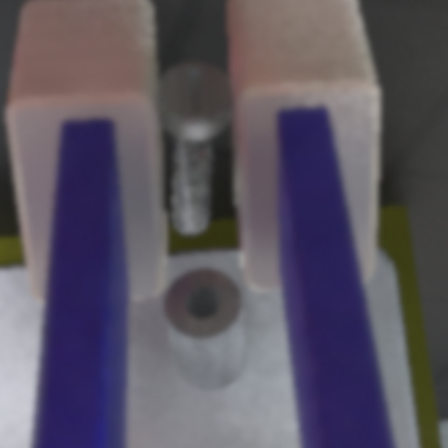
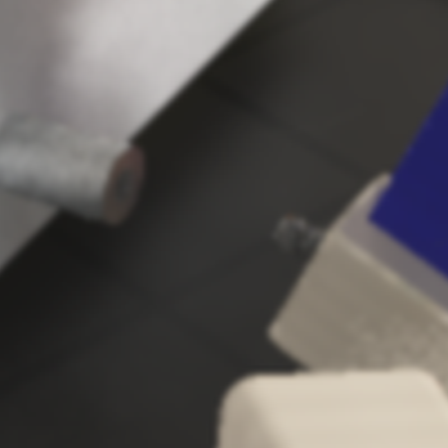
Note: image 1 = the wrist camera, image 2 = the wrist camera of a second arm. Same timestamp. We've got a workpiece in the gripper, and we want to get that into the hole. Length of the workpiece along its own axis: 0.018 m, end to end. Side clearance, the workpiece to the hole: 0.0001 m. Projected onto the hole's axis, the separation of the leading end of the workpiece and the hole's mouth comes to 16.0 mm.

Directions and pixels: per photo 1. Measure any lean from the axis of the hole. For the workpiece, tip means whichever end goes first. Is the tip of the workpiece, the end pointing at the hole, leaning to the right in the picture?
No
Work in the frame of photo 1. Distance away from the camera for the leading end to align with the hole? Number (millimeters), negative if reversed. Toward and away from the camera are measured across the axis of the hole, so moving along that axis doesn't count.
0.1
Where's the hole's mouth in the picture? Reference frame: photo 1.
(202, 302)
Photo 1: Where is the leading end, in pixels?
(190, 218)
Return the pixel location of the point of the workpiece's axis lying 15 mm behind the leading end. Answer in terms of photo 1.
(194, 113)
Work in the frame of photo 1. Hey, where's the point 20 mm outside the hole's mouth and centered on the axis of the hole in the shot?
(186, 193)
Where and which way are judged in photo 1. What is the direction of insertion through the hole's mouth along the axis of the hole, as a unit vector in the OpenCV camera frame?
[-0.01, 0.56, 0.83]
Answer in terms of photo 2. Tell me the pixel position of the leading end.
(283, 232)
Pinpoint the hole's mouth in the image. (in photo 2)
(123, 185)
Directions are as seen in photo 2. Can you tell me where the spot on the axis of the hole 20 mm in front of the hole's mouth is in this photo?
(326, 245)
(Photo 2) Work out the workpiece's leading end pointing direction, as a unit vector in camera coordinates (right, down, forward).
[-0.74, -0.41, 0.52]
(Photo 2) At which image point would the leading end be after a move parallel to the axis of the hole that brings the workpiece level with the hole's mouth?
(123, 184)
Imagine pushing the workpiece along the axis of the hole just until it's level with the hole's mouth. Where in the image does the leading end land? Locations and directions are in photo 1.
(202, 303)
